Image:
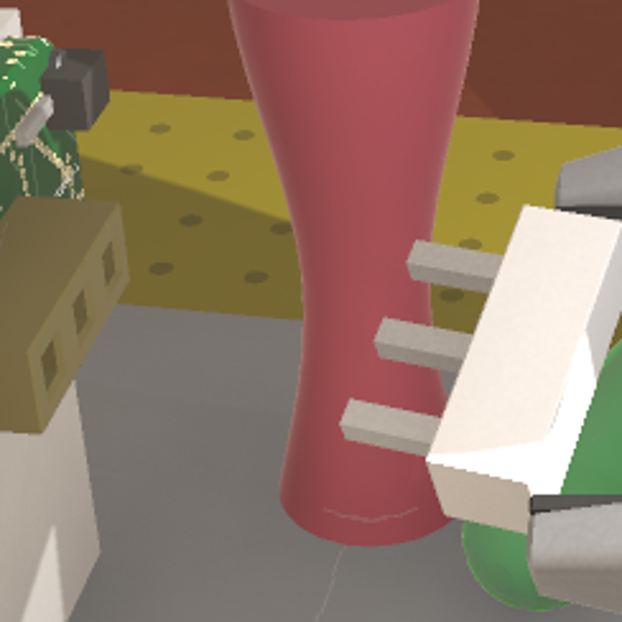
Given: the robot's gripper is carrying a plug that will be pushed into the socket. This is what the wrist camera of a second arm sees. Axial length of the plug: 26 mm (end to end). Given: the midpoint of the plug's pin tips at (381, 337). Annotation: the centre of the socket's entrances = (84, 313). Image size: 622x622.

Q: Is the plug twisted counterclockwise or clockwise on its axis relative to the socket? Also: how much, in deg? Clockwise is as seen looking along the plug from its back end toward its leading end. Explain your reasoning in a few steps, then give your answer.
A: Across its leading end, its midline runs from (342, 431) to (418, 248)
Matched to the socket, that would run from (336, 397) to (422, 282)
So it's rolled about 25° counterclockwise
Answer: Counterclockwise, 25°
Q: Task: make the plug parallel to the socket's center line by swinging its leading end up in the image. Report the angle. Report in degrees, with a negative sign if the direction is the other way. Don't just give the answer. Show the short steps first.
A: Leading end at (381, 337)
20 mm back along its center line: (536, 368)
If it were straight, that would be at (543, 349)
The difference has a component of 19.0 px down in the image
At about 8.32 px/mm, that's 19.0 / 8.32 = 2.3 mm
Its back end leans asin(2.3 / 20) = 7° that way, so its leading end points up in the image
Answer: -7
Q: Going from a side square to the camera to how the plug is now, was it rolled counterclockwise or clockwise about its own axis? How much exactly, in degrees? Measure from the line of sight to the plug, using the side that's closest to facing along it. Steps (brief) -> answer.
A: Across its leading end, its midline runs from (342, 431) to (418, 248)
Square to the camera, that would run from (359, 447) to (403, 226)
So it's rolled about 30° clockwise
Answer: Clockwise, 30°
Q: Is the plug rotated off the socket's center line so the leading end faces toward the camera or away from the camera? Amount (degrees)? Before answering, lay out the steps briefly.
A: If it were straight, the plug would be seen about 80° from end-on
It's seen about 70° from end-on
Its back end leans 80 - 70 = 10° toward the camera, so its leading end points away from the camera
Answer: Away, 10°
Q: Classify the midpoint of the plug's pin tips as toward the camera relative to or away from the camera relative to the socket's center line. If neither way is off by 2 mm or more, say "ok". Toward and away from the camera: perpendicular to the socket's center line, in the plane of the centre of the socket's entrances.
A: ok
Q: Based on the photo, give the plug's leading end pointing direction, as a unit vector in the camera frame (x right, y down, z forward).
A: [-0.93, -0.19, 0.32]
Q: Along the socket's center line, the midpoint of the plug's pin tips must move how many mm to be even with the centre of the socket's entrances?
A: 38.1 mm
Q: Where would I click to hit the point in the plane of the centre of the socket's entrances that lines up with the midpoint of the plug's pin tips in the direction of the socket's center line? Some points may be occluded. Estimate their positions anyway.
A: (83, 315)
